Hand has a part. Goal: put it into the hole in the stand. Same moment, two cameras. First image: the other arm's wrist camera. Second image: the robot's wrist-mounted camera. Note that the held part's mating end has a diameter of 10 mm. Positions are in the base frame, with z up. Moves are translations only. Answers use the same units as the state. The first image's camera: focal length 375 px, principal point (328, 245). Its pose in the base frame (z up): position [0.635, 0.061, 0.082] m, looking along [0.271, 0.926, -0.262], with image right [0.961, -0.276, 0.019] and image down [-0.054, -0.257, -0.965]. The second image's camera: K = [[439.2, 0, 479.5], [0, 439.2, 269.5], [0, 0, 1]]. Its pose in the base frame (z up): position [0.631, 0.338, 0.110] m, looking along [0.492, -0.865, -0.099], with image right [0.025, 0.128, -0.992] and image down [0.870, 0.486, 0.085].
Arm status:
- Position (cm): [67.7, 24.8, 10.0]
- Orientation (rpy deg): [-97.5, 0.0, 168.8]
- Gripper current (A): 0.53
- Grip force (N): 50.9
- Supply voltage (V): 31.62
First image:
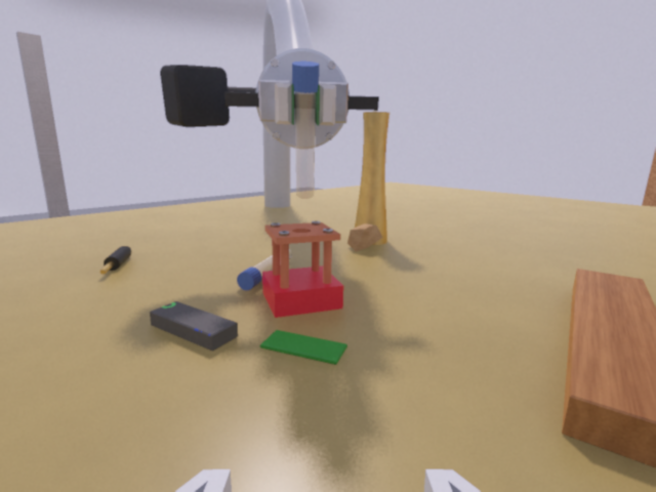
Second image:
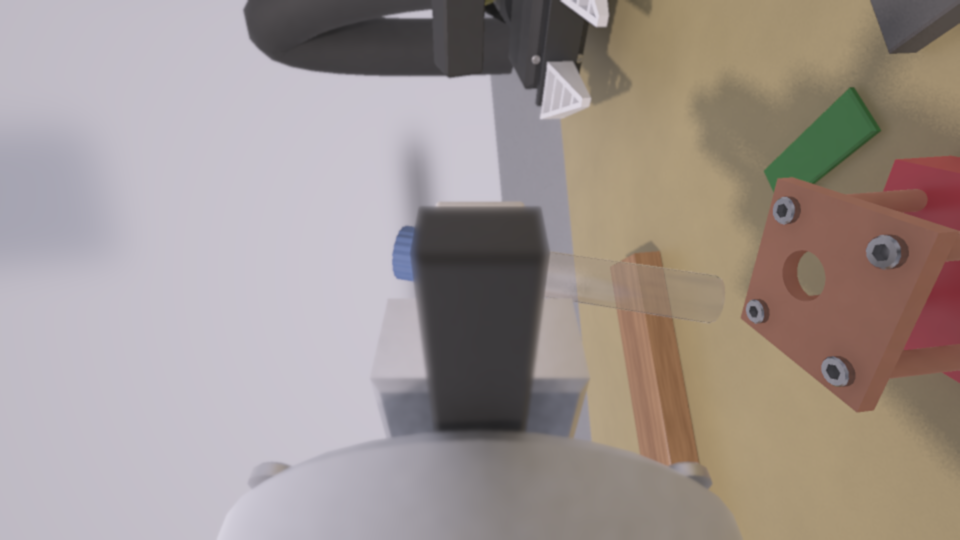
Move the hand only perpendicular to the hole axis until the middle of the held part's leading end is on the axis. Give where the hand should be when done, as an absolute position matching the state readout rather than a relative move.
[67.4, 24.6, 10.0]
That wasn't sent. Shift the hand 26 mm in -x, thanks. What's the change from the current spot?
[-2.6, 0.0, 0.0]
